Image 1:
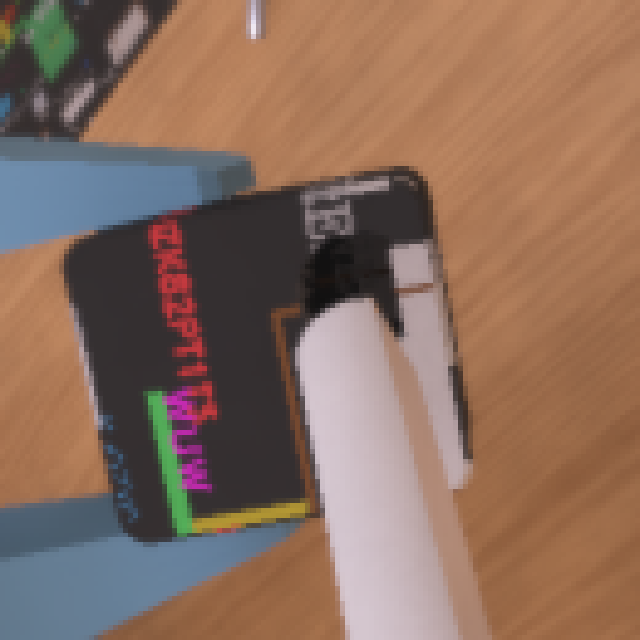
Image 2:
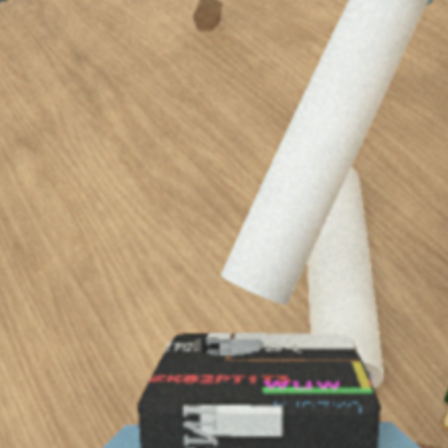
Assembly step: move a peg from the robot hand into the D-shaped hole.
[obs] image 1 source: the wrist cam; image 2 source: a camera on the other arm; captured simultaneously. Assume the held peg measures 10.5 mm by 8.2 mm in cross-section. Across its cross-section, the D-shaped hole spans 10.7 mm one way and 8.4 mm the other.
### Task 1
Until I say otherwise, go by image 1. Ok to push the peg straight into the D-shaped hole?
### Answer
Not yet. Swing the peg's back end 10° to the left and 23° toward the top of the picture, pivoting on its tip. Twist it 17° clockwise, as seen from its back end. Move the peg 1 mm to the left and 4 mm toward the top of the picture. Then push it straight in.
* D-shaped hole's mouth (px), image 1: (360,292)
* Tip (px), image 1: (362,354)
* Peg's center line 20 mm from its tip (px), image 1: (398,506)
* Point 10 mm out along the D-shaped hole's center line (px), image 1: (353,310)
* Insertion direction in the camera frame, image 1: [0.02, -0.33, 0.94]
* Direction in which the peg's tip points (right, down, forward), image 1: [-0.15, -0.66, 0.73]
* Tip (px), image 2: (254,289)
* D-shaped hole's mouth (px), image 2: (227,344)
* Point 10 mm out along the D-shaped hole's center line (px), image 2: (227,277)
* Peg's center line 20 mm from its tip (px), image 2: (312,163)
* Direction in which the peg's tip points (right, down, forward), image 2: [-0.41, 0.89, 0.19]
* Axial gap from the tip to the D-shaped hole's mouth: 8 mm
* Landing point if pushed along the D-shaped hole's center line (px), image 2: (254,344)
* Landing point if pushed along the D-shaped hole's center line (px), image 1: (367,337)
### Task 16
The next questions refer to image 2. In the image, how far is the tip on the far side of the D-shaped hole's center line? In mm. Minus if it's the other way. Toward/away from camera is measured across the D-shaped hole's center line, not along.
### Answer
0
